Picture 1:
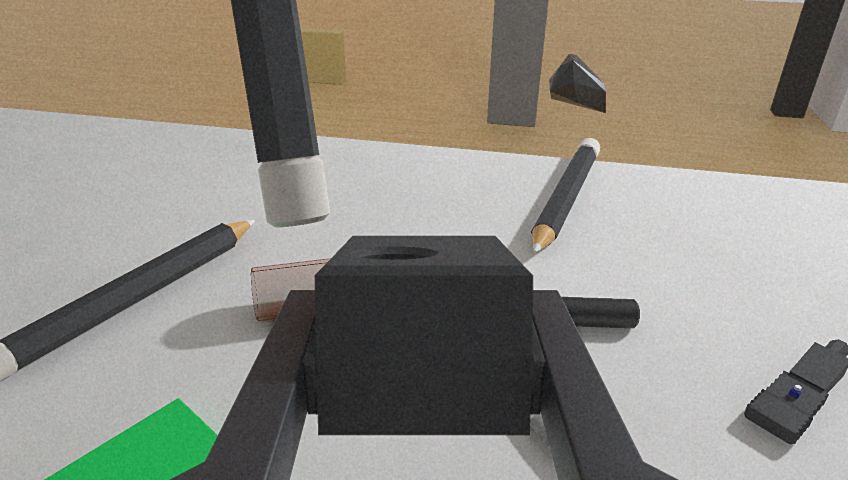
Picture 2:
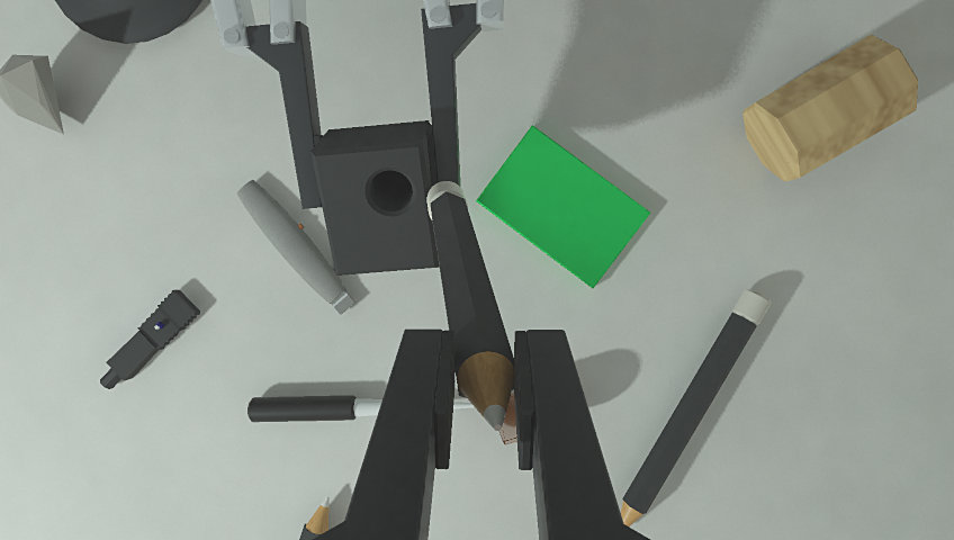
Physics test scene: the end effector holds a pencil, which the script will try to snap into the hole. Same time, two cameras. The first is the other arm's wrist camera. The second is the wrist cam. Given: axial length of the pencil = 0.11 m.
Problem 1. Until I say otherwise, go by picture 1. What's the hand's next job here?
Tilt the pencil's tail end 7 degrees right, pivoting on its leading end. Shift the pencil 16.2 mm right and 3.6 mm to the near side. Then slide it straight in.
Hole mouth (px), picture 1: [394, 252]
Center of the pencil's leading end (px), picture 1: [299, 222]
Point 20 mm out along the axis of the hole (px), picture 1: [393, 134]
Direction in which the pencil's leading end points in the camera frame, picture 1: [0.12, 0.98, 0.16]
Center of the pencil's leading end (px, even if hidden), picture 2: [445, 198]
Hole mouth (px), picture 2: [390, 192]
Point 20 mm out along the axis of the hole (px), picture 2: [381, 217]
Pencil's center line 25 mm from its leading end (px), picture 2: [452, 227]
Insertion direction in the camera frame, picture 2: [0.01, -0.43, 0.90]
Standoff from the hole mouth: 5.0 mm
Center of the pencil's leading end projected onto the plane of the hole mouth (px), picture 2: [446, 192]
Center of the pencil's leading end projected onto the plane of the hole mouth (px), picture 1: [300, 251]
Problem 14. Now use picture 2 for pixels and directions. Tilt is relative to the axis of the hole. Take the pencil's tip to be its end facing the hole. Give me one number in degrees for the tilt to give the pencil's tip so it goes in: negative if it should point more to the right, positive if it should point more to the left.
-6°
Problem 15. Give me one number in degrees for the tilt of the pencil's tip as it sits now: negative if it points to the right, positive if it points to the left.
+6°
